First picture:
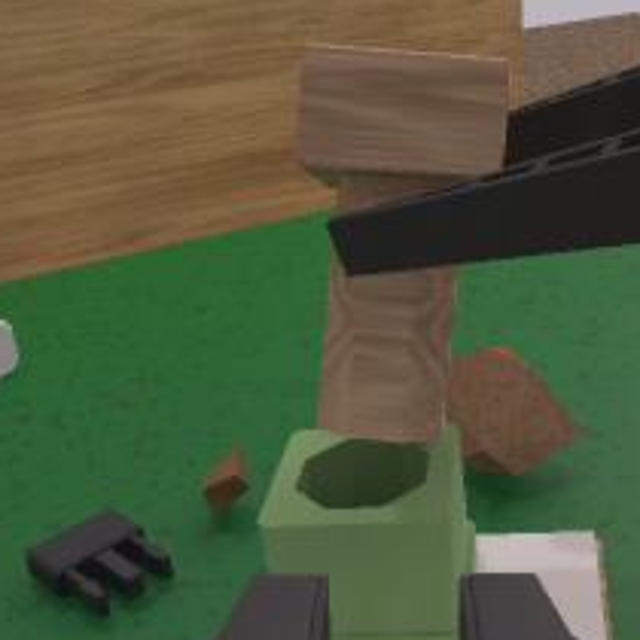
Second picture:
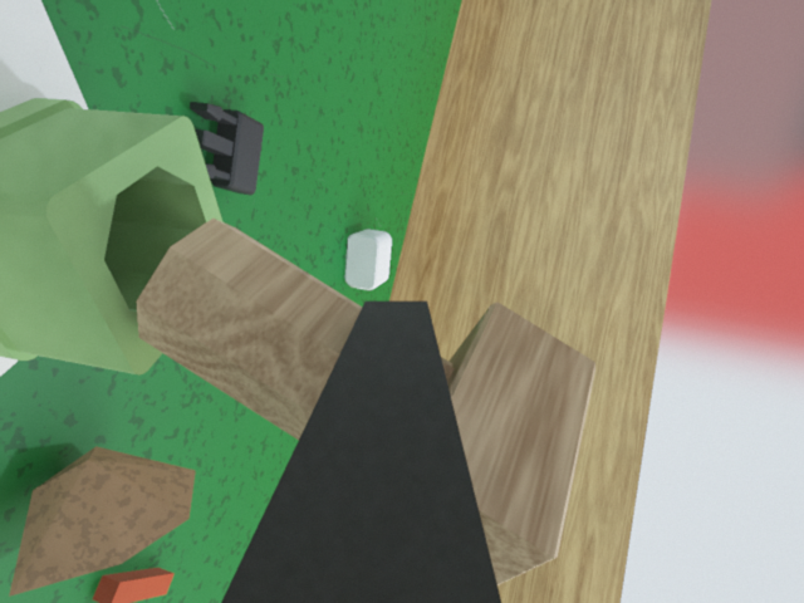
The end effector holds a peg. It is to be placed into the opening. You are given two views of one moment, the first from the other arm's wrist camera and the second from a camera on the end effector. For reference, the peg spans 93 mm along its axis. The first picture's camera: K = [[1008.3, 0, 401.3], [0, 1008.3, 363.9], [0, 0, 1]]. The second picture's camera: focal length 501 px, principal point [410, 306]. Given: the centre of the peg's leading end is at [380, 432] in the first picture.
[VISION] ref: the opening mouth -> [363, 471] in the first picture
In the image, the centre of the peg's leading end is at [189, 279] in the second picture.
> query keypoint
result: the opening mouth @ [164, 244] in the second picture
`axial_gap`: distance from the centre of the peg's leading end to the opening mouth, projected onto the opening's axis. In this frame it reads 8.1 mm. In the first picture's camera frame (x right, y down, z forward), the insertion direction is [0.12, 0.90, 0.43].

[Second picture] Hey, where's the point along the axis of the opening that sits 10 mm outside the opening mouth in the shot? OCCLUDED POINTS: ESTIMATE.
[200, 248]
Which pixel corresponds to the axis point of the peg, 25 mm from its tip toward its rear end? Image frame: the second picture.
[276, 334]
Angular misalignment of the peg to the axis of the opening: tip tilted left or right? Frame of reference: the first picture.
Left
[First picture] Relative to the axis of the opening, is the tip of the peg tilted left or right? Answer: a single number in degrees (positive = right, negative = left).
-13.9
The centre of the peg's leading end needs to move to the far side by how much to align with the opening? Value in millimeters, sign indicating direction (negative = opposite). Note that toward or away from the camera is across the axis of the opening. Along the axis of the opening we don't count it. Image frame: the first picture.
-4.8
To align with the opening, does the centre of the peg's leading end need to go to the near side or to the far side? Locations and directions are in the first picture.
Near side
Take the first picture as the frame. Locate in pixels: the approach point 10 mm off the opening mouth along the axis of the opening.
[358, 438]
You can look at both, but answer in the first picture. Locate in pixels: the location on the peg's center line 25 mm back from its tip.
[389, 337]
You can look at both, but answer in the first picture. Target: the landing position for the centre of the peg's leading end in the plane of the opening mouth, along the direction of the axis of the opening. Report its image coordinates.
[384, 458]
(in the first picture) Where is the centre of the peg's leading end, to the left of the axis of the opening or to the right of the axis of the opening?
Right
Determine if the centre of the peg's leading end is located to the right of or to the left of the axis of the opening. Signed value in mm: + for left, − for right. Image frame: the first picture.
-6.0
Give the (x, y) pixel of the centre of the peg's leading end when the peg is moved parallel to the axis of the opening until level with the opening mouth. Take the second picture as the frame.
[160, 275]
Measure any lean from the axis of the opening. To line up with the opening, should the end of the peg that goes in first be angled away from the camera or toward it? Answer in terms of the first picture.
away
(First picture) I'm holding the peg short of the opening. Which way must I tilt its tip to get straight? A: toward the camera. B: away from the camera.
B
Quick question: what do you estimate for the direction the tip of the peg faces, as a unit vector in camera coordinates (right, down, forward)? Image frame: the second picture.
[-0.85, -0.53, 0.04]
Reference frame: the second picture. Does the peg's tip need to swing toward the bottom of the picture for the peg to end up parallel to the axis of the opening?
Yes
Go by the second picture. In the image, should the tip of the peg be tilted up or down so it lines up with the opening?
down
